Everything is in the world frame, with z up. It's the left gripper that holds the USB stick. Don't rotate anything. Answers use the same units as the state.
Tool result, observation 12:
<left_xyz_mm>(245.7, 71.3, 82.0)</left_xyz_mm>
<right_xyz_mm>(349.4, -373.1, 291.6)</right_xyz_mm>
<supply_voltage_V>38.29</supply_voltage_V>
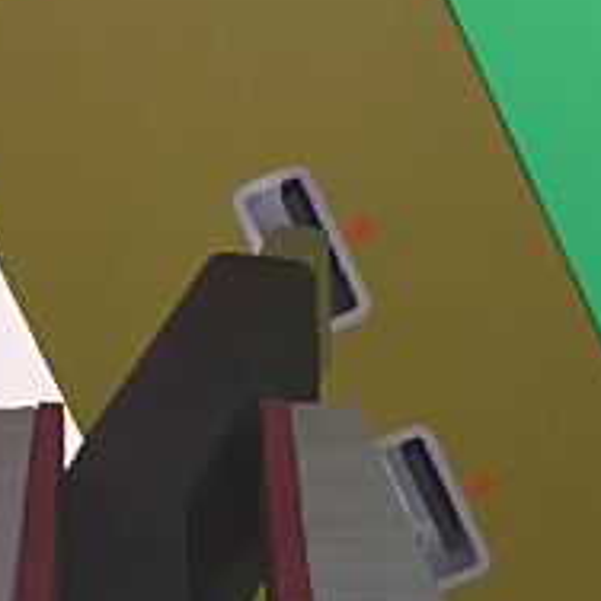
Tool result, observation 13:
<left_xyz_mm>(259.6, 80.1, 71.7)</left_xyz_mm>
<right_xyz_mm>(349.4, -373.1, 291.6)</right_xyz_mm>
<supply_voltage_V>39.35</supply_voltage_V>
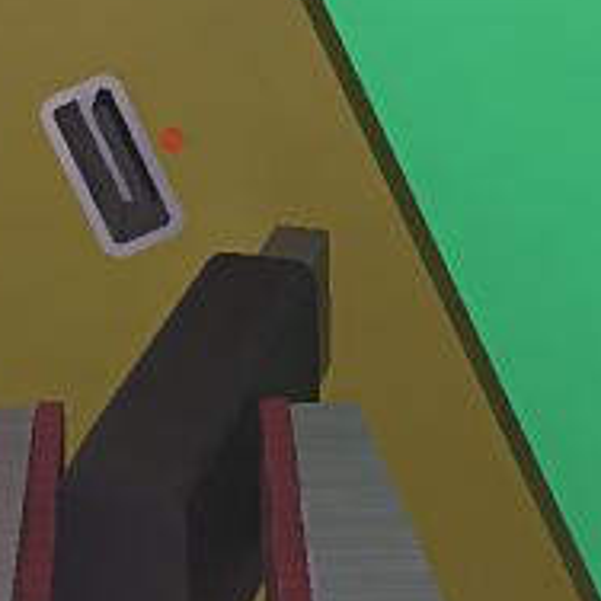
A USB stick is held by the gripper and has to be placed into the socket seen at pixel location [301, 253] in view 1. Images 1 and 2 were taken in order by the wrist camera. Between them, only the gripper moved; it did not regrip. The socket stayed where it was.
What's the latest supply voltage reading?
39.35 V
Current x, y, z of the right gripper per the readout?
(349.4, -373.1, 291.6)
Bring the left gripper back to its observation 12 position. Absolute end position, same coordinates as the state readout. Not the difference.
(245.7, 71.3, 82.0)
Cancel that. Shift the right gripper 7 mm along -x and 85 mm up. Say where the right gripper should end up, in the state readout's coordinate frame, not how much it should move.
(342.4, -373.1, 376.6)
